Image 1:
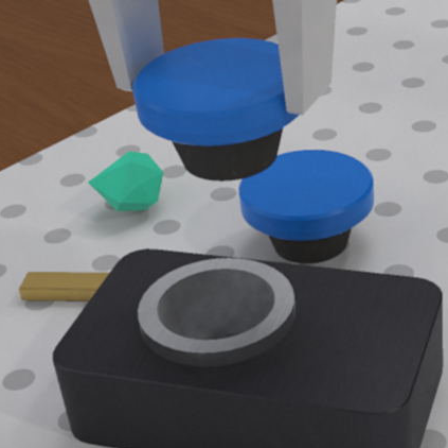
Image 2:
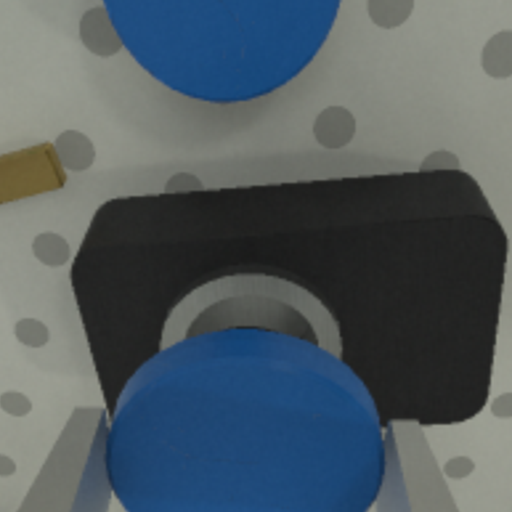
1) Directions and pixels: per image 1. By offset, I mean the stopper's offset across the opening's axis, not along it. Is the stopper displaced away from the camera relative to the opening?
Yes
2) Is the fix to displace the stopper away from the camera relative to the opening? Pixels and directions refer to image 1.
No
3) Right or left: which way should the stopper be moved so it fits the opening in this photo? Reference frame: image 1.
left
